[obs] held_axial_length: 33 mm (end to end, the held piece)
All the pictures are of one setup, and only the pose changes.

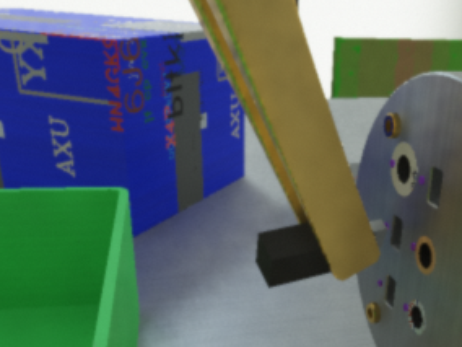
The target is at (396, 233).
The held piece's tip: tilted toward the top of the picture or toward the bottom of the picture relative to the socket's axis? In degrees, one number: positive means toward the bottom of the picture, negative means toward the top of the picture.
-6.6
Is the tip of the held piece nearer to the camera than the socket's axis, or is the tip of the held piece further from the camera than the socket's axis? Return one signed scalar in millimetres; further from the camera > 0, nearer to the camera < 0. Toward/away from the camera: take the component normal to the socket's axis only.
4
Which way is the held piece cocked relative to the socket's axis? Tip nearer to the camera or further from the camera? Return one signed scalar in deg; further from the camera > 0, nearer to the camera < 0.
1.2

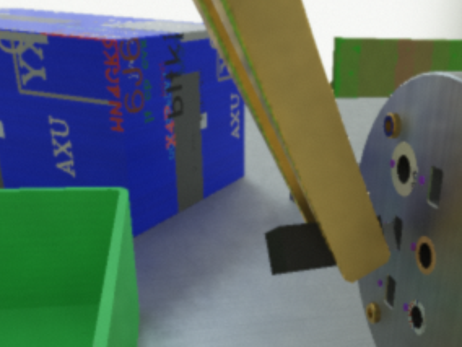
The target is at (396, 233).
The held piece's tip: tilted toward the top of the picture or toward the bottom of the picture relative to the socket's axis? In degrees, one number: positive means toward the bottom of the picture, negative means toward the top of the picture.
-1.0
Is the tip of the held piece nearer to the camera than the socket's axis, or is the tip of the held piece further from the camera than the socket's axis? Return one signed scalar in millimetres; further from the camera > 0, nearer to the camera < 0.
1
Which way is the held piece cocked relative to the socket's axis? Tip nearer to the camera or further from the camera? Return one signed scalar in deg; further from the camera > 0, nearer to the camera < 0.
7.7

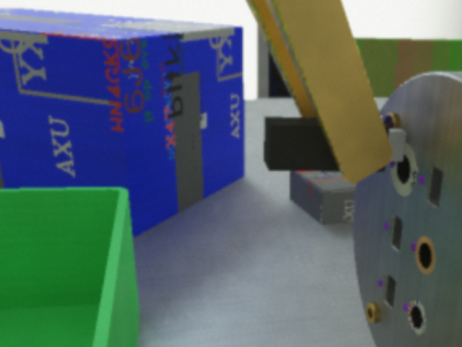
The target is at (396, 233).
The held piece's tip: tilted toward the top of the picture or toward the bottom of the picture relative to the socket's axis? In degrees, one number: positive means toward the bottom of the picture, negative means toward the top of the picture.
3.8
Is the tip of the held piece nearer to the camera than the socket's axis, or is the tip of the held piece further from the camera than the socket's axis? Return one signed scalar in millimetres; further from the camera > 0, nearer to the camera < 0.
-6
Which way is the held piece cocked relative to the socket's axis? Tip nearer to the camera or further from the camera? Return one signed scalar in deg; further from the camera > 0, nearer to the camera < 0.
-8.4
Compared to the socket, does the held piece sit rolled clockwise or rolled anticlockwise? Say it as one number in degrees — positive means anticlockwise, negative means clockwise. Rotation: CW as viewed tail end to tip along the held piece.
0.0
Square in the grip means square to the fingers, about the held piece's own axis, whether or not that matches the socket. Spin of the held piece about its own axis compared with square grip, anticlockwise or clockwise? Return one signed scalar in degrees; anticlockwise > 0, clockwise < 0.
-0.1

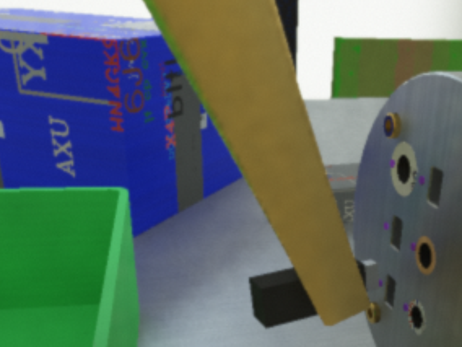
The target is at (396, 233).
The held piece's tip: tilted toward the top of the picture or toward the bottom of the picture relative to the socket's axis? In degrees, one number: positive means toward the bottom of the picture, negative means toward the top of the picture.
-5.9
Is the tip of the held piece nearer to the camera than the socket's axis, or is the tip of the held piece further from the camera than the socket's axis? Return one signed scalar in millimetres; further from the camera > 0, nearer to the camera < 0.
4
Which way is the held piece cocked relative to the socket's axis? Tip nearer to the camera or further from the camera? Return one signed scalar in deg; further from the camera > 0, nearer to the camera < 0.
1.9

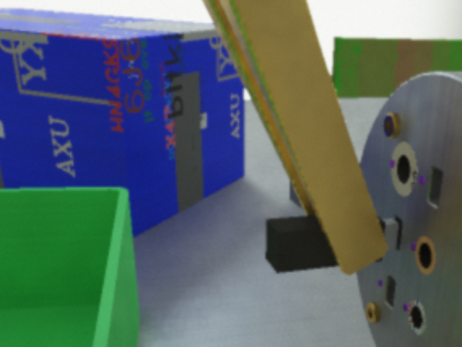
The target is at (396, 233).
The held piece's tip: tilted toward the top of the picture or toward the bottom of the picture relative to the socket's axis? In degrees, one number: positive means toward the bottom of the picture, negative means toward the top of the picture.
0.0
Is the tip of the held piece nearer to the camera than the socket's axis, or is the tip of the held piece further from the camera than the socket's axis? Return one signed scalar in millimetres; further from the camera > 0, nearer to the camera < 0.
0
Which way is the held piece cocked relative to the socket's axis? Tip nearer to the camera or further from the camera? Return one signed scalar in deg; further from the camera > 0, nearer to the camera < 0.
0.0

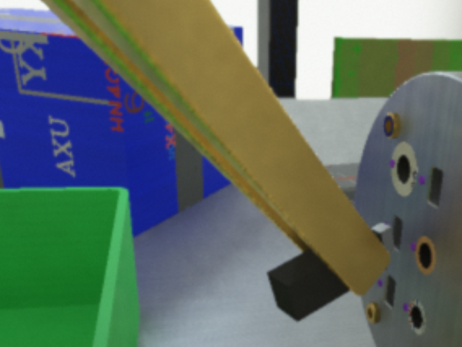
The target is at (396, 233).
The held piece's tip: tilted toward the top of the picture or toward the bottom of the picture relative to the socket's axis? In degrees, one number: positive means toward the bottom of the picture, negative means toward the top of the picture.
-20.6
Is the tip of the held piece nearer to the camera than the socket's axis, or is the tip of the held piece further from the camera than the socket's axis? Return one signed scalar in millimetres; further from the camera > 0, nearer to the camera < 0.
-1
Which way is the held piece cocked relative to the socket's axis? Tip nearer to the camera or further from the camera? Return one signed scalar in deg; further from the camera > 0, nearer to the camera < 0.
5.9
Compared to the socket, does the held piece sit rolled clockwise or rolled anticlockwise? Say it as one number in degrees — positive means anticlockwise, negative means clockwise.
0.0
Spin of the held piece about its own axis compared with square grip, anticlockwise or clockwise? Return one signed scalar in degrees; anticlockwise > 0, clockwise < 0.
0.0

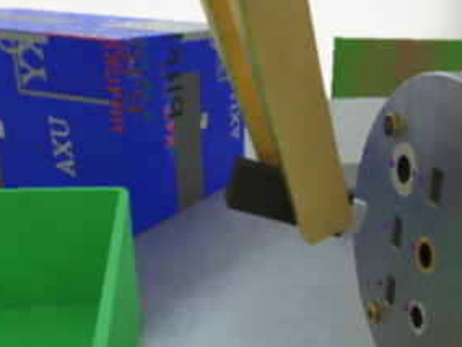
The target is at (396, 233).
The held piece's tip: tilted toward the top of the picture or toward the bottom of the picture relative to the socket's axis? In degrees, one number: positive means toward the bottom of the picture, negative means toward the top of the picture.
18.9
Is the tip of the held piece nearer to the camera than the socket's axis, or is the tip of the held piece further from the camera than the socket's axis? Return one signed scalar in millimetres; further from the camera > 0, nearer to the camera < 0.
-3
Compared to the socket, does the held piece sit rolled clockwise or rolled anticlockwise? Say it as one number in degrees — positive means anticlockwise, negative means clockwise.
0.8
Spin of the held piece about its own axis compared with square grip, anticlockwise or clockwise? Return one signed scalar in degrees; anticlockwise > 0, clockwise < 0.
-1.7
